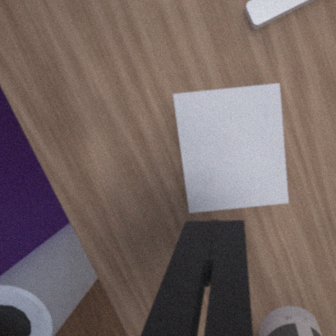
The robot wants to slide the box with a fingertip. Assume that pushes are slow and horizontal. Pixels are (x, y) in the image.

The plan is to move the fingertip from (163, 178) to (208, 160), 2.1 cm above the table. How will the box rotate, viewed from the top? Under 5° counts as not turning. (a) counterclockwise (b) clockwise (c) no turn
c

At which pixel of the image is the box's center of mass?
(232, 148)
